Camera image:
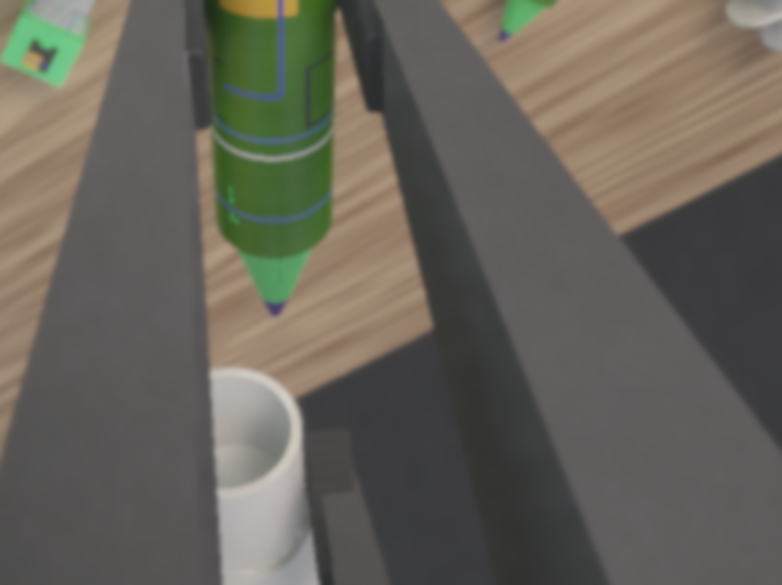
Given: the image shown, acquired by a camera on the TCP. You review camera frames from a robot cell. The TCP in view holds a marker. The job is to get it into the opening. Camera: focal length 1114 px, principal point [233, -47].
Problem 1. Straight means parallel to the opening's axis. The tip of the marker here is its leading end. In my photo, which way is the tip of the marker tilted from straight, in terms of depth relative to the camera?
Away from the camera

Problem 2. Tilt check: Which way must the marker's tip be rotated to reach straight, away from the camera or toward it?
The tip must be rotated 2.0° toward the camera.

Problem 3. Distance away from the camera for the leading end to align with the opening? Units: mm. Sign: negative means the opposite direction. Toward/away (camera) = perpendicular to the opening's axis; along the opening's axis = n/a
-1.8

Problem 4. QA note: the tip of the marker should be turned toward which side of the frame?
Right

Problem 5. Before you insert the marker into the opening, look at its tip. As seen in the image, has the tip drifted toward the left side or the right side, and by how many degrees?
The left side, 2.2 degrees

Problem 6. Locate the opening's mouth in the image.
[226, 429]

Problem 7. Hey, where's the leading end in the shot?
[275, 312]

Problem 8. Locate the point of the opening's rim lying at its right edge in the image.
[291, 422]

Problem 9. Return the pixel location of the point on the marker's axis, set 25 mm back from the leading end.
[273, 203]

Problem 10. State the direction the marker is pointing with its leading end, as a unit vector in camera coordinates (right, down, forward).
[0.03, 0.85, 0.52]

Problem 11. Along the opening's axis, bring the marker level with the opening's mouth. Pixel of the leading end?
[283, 415]
